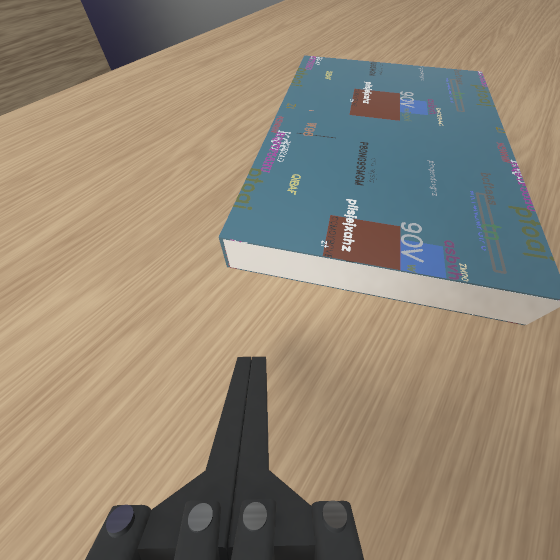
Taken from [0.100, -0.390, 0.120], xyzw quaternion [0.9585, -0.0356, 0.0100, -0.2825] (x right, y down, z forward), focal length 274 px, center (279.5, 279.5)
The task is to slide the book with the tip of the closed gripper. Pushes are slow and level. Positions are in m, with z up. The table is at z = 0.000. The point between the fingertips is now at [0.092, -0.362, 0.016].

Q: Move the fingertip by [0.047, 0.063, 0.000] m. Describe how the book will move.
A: It slides along with almost no turn.

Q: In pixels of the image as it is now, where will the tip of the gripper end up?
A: [343, 234]
